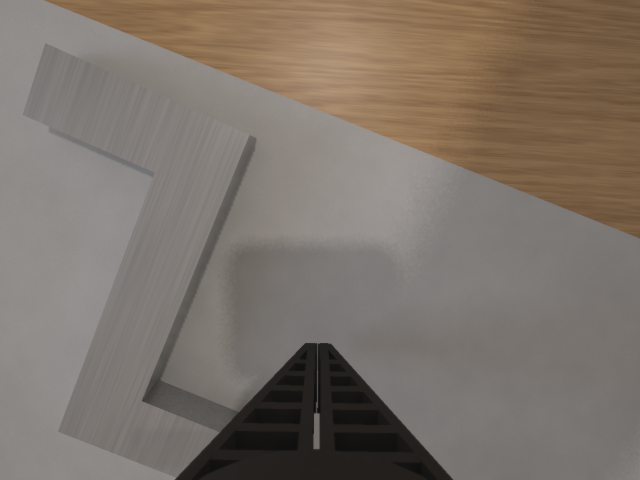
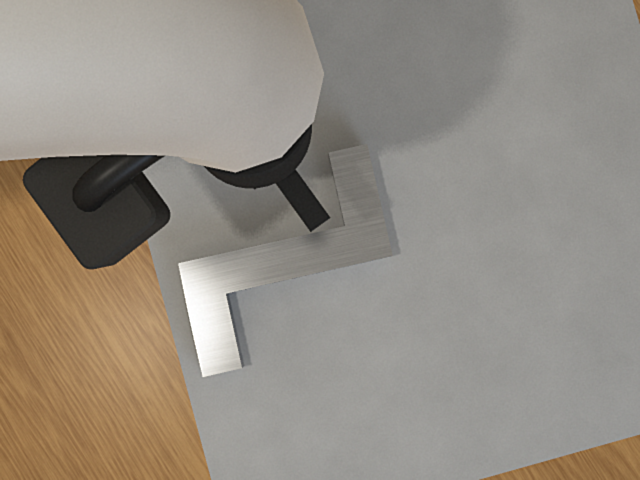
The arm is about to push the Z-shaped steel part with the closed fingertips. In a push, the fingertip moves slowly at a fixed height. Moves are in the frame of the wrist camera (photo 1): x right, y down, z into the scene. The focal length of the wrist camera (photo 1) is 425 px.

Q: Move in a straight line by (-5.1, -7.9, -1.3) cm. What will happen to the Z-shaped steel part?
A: It slides, and turns counterclockwise by about 15° (seen from above).

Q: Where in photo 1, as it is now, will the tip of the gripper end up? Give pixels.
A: (178, 147)

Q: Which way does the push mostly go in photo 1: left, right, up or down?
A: up
